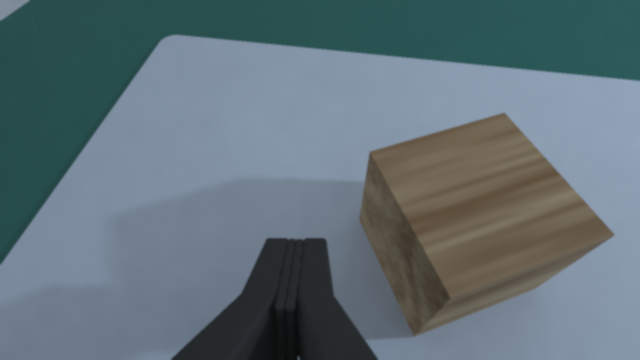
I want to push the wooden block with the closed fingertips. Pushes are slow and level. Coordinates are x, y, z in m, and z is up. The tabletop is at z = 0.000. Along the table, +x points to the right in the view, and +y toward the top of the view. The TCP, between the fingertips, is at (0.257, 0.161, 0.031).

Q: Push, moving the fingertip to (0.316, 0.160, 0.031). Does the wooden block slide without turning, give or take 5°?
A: No

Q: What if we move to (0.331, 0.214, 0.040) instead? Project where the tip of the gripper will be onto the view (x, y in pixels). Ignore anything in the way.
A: (490, 124)

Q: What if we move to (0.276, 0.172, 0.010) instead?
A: (348, 258)

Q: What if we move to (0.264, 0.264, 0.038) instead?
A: (318, 51)

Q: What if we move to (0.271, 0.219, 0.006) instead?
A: (332, 168)
